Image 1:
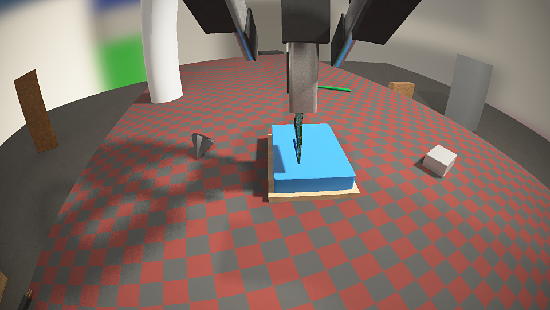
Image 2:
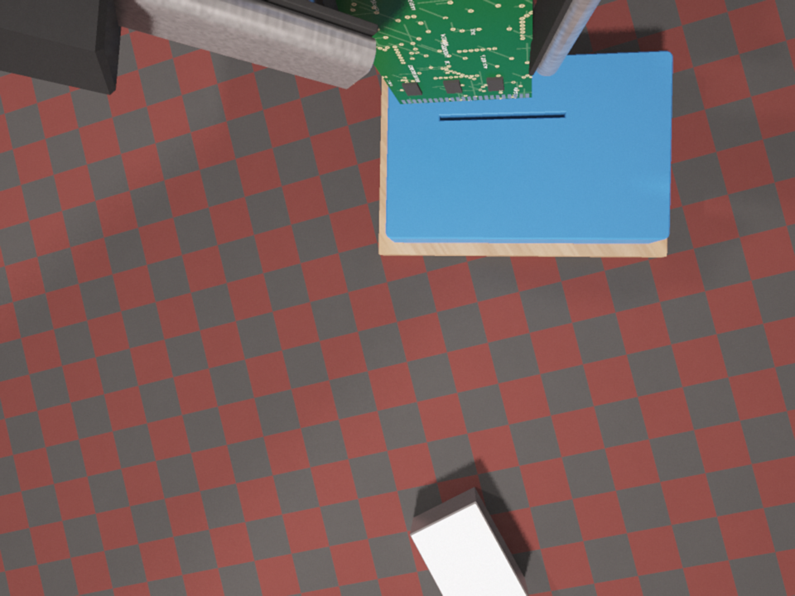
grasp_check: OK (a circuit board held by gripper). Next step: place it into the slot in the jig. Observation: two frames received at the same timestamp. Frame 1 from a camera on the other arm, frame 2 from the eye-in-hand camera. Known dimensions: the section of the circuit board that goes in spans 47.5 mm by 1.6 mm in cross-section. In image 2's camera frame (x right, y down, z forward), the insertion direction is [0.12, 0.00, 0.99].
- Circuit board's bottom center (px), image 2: [463, 99]
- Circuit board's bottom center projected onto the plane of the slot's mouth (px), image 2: [463, 114]
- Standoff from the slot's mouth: 15 mm
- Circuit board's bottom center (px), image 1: [297, 144]
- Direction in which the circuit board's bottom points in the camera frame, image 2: [0.26, 0.01, 0.97]
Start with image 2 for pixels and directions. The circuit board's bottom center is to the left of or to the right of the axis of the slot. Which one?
Left
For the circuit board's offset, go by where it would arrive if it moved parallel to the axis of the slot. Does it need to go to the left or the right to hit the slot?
right
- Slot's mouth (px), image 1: [296, 150]
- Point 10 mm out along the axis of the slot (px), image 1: [296, 141]
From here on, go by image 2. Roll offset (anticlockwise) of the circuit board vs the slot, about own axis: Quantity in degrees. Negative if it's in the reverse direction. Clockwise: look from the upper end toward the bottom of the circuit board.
-2
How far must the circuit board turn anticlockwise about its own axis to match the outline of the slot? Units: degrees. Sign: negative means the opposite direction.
2
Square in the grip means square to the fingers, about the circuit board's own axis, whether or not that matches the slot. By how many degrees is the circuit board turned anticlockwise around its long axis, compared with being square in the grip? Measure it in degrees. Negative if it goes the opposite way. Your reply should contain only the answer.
1
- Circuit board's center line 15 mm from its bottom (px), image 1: [297, 129]
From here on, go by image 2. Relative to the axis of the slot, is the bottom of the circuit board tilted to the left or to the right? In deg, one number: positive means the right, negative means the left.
8
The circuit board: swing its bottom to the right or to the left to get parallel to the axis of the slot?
Left
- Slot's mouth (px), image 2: [501, 116]
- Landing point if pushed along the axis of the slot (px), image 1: [296, 158]
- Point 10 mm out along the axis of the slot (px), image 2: [503, 106]
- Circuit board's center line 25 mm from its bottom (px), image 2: [453, 68]
